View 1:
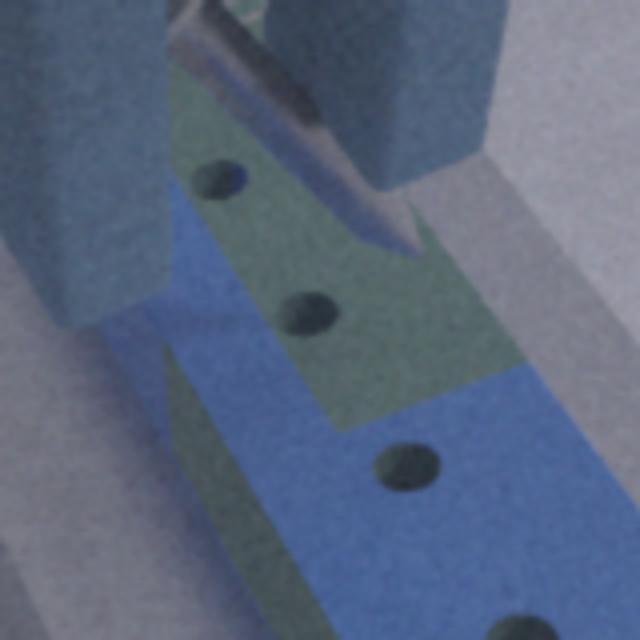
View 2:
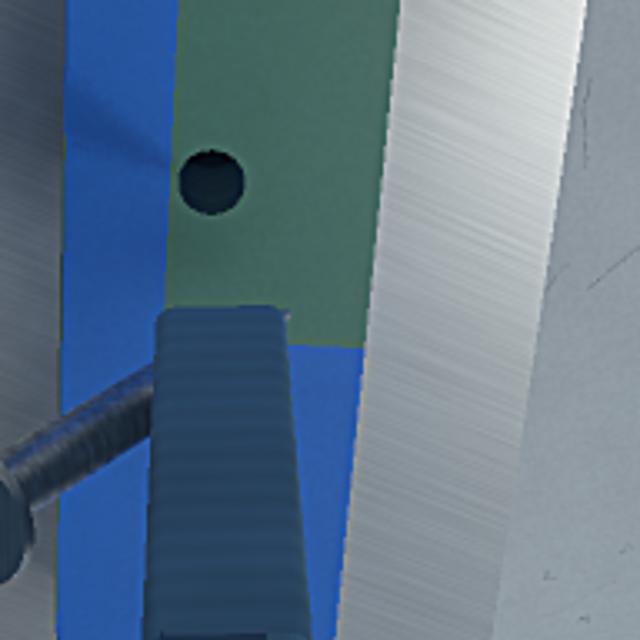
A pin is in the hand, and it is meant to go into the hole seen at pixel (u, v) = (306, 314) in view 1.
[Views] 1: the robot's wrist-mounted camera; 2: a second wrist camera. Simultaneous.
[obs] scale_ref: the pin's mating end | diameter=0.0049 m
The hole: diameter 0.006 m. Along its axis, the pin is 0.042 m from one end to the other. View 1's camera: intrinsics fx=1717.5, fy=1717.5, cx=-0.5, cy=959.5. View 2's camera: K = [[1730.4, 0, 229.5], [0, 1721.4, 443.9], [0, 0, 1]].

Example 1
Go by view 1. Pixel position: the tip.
(419, 254)
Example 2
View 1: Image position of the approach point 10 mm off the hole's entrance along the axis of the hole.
(306, 225)
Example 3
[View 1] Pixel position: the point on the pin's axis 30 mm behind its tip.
(235, 69)
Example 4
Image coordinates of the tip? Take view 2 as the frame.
(287, 313)
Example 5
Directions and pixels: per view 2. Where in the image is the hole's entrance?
(211, 182)
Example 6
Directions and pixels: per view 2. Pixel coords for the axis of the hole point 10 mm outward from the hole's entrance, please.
(211, 218)
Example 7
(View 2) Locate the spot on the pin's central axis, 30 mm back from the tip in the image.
(71, 448)
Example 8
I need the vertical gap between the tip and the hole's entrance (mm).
9.9 mm
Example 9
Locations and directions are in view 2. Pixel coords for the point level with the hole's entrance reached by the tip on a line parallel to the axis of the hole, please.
(283, 273)
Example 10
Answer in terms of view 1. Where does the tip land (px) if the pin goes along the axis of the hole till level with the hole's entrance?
(413, 343)
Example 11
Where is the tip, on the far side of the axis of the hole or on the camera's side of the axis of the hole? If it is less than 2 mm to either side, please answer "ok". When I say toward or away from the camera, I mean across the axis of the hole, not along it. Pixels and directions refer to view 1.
Camera's side
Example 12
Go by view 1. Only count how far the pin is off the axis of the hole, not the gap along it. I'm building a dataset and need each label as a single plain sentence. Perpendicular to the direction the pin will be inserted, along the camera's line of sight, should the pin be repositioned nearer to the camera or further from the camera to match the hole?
It should be repositioned further from the camera.
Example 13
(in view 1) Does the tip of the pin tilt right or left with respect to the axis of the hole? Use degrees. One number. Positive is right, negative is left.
29
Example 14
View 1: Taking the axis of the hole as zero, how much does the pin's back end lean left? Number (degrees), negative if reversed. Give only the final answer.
29
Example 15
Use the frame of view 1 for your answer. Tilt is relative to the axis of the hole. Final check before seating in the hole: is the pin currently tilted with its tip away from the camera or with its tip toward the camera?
It is tilted with its tip 19° away from the camera.
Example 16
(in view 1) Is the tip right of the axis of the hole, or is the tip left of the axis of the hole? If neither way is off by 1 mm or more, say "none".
Right
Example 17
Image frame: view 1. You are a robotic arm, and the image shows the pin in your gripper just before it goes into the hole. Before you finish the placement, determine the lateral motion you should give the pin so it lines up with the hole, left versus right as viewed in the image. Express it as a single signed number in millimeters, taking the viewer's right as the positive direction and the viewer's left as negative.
-9.8 mm
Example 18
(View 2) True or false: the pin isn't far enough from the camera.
False
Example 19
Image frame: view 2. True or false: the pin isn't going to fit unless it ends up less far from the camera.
True
